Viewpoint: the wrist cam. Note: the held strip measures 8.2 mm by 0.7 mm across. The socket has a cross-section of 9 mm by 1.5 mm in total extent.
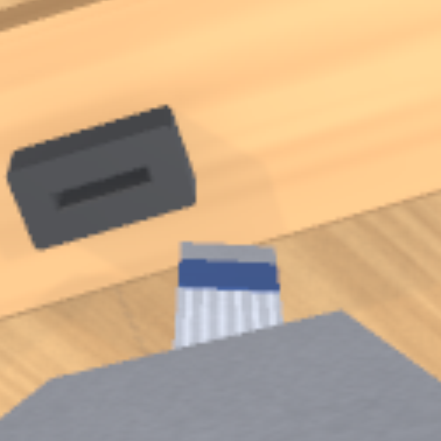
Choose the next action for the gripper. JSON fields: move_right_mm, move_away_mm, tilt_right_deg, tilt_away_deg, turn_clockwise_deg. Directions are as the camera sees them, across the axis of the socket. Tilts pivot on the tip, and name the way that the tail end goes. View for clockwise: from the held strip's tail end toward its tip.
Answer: {"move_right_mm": -11.3, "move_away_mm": -1.0, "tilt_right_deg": 2, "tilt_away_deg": 7, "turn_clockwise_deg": -21}
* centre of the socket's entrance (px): [101, 189]
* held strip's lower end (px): [227, 248]
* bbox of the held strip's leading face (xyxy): [180, 241, 274, 254]
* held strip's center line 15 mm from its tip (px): [229, 318]
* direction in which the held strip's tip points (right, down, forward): [-0.02, -0.26, 0.96]
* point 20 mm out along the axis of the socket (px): [91, 297]
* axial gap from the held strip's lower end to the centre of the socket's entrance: 9.7 mm
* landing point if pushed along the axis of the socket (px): [223, 199]
